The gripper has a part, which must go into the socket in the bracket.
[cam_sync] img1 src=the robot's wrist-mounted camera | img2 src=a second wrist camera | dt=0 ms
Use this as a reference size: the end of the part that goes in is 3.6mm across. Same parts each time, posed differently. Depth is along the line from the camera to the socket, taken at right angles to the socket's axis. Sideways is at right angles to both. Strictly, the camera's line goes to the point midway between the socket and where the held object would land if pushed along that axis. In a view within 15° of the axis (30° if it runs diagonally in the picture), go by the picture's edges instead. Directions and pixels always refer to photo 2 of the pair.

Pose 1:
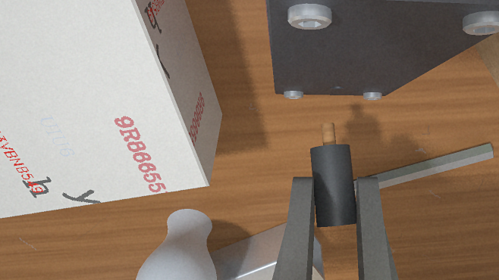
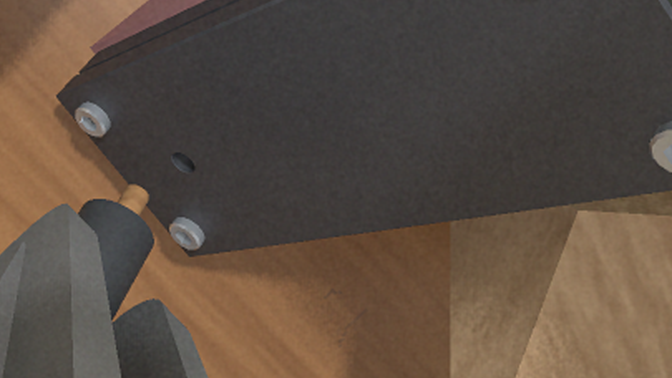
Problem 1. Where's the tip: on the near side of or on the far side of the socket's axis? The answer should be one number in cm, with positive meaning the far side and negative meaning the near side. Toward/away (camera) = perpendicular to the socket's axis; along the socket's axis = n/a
-0.21
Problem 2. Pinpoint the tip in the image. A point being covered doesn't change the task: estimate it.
(137, 193)
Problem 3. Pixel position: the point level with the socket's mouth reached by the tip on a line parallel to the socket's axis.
(176, 147)

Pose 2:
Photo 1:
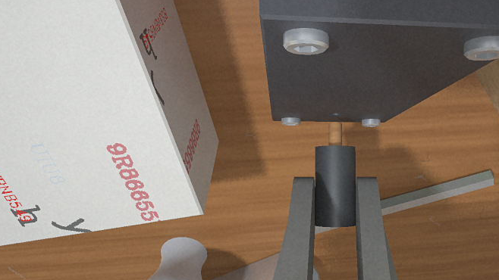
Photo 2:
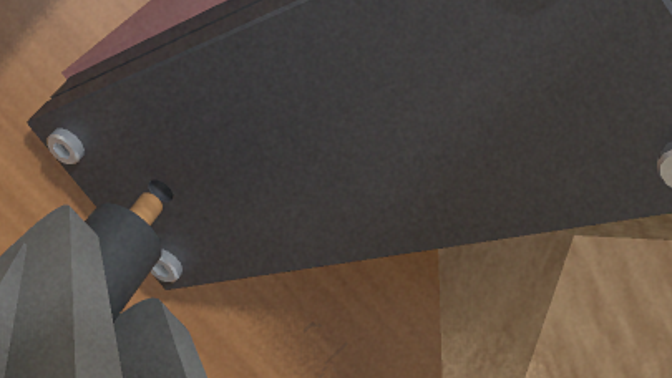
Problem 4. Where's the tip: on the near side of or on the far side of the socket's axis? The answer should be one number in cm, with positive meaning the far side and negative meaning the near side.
0.00
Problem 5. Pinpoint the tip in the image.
(151, 202)
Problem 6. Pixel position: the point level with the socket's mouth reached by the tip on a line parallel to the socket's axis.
(160, 191)

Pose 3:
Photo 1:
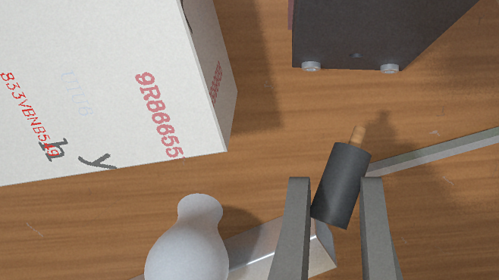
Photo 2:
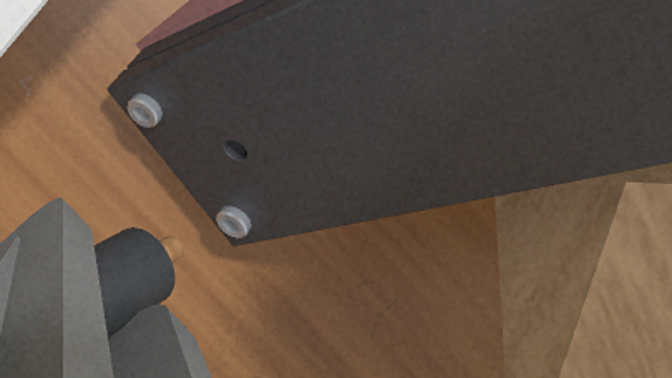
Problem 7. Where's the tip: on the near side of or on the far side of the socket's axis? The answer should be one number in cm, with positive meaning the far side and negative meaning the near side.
0.07
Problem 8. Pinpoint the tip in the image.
(173, 247)
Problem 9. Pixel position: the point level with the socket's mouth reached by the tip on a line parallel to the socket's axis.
(239, 157)

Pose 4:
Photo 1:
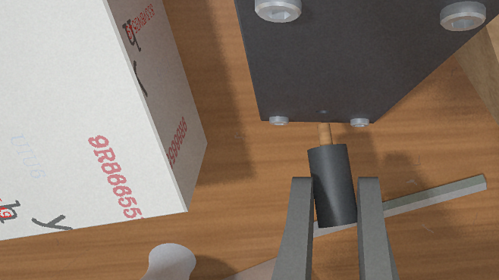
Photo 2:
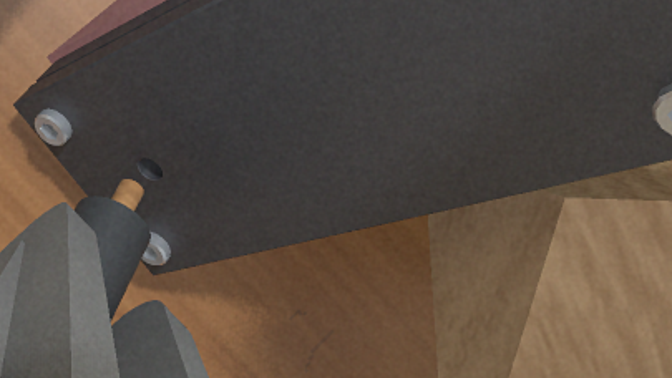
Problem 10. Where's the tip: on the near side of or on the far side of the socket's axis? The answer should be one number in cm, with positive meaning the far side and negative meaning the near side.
0.18
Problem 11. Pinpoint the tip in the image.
(132, 187)
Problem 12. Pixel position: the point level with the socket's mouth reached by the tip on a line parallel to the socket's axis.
(142, 173)
